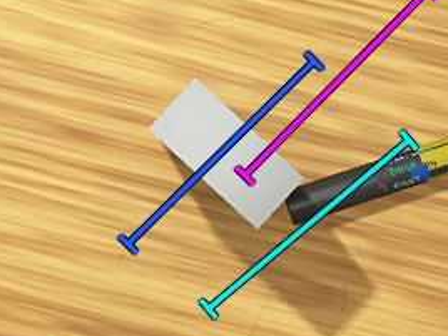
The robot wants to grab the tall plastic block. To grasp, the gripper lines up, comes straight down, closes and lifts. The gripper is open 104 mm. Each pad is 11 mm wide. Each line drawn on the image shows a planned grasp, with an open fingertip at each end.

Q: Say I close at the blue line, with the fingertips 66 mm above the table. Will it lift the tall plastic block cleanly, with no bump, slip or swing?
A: Yes
